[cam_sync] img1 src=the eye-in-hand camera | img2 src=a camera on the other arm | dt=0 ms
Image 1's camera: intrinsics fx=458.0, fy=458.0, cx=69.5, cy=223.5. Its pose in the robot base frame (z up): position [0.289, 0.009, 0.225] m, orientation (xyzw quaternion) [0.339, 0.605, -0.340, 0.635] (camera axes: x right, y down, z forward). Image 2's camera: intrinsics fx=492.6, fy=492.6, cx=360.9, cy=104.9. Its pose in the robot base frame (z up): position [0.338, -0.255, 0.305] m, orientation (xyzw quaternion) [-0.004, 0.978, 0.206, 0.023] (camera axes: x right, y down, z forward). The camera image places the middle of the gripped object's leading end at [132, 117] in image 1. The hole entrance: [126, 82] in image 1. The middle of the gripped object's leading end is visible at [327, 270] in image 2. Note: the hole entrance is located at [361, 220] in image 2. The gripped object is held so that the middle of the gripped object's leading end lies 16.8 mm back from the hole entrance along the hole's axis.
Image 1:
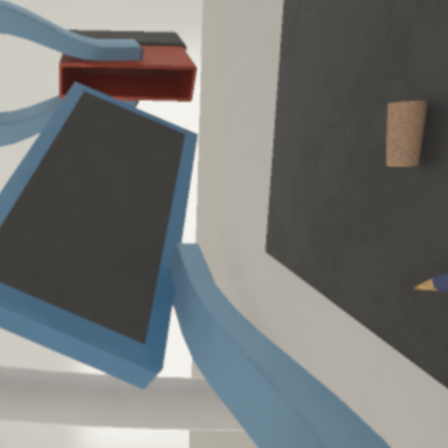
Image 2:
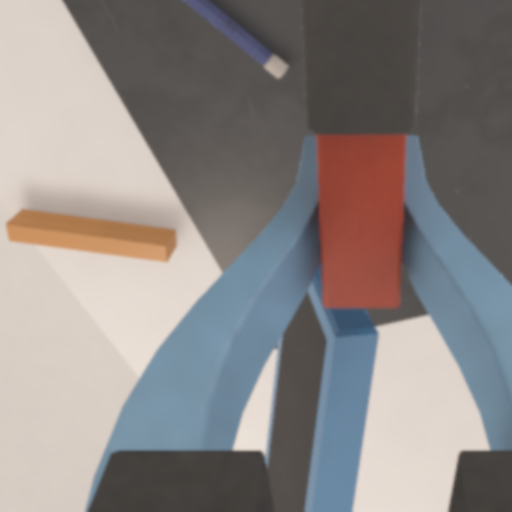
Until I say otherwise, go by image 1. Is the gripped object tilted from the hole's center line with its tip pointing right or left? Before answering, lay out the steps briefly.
Tip at [132, 117]
50 mm back along its center line: [103, 189]
If it were straight, that would be at [141, 174]
The difference has a component of 40.5 px left
At about 3.3 px/mm, that's 40.5 / 3.3 = 12.3 mm
Its tail end leans asin(12.3 / 50) = 14° that way, so its tip points right
Final answer: right
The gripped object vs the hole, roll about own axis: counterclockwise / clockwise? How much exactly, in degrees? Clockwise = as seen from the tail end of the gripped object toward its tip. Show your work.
Across its tip, its midline runs from [74, 92] to [190, 141]
Matched to the hole, that would run from [71, 110] to [196, 124]
So it's rolled about 18° clockwise
Final answer: 18° clockwise
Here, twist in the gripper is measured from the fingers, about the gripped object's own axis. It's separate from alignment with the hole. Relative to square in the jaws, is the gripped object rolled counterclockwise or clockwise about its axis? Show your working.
Across its tip, its midline runs from [74, 92] to [190, 141]
Square in the fingers, that would run from [71, 108] to [196, 126]
So it's rolled about 16° clockwise
Final answer: clockwise
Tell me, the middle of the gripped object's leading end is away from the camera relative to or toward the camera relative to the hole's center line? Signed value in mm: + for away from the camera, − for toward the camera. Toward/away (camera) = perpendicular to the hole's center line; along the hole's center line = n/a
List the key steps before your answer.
Image 1: tip at [132, 117], hole at [126, 82]
Image 2: tip at [327, 270], hole at [361, 220]
Let g be the gap along the axis, d the offset away from image 1's camera, and s the offset to the right in image 1
s ≈ 0.0 mm
In image 1 it looks 13.2 mm out along the axis: 0.27 g + 0.96 d = 13.2
In image 2 it looks 12.5 mm out along the axis: 0.82 g - 0.14 d - 0.56 s = 12.5
Solving: g = 16.8 mm, d = 9.0 mm
Final answer: 9.0
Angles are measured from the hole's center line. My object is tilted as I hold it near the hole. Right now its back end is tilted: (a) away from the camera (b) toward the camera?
a
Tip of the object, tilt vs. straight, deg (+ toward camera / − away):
4°
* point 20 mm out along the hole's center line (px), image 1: [128, 97]
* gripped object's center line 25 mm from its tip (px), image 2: [316, 357]
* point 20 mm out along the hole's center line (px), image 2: [361, 286]
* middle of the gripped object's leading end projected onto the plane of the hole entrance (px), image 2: [325, 215]
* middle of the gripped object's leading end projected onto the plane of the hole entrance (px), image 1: [129, 103]
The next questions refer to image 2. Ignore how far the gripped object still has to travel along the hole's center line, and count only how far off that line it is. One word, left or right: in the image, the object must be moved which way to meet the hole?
right
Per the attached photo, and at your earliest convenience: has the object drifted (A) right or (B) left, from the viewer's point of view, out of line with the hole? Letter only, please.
B
